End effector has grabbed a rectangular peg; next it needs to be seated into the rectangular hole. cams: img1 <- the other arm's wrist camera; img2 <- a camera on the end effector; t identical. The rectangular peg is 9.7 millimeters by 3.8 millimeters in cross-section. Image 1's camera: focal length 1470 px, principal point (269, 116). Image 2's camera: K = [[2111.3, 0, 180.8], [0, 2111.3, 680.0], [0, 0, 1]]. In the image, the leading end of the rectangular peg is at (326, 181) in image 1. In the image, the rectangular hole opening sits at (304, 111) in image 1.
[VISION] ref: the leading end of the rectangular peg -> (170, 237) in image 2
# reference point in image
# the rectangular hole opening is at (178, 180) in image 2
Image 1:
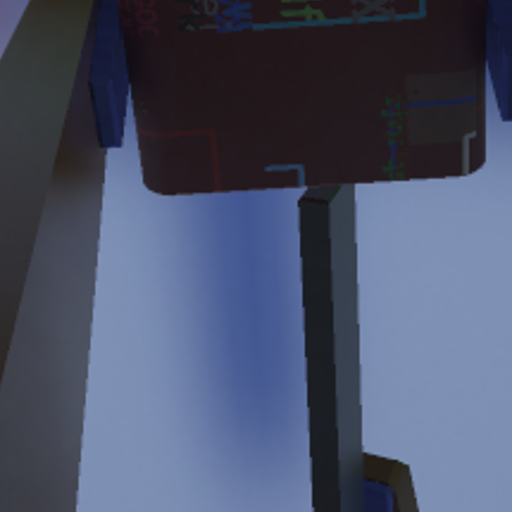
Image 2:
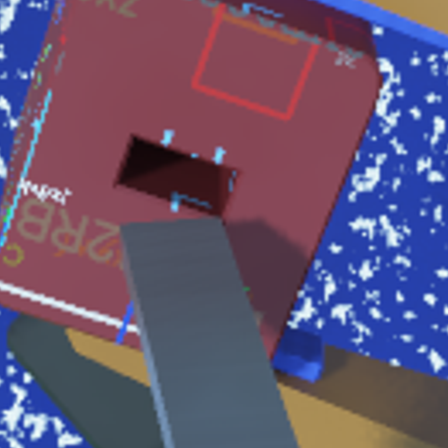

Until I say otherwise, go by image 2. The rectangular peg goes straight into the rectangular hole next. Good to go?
Not yet. Tilt the rectangular peg's back end 7° left, pivoting on its tip. Turn it 21° clockwise, as seen from its back end. Move the rectangular peg 0.7 mm right and 2.0 mm to the near side. Then push it straight in.
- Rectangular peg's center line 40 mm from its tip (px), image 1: (337, 454)
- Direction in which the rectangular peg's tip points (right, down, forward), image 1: [-0.05, -0.91, -0.41]
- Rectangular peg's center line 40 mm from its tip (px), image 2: (226, 434)
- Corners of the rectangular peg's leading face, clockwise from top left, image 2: (119, 222), (219, 214), (220, 252), (121, 259)
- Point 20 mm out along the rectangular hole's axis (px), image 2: (176, 258)
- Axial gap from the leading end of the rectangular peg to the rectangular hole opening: 10.0 mm
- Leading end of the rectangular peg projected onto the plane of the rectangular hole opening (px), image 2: (171, 199)
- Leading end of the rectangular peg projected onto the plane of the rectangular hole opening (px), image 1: (322, 110)
